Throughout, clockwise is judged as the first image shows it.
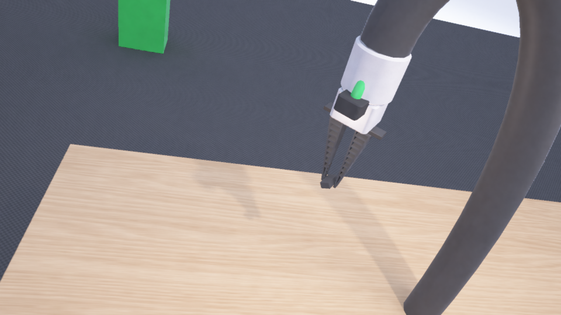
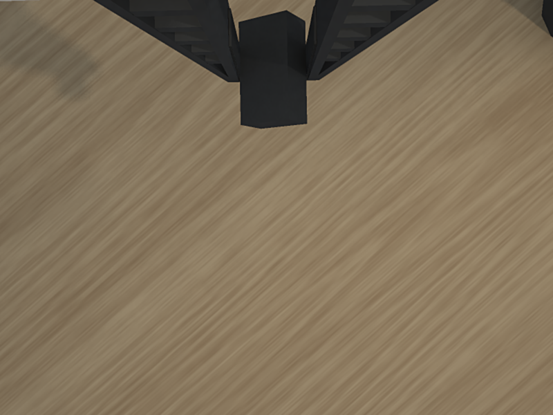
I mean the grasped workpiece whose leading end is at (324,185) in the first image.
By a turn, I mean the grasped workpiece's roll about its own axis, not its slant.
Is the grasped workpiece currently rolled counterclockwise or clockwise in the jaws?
counterclockwise
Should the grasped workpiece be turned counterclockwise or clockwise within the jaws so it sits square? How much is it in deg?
clockwise, 31.8°
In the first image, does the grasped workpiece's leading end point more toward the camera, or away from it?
toward
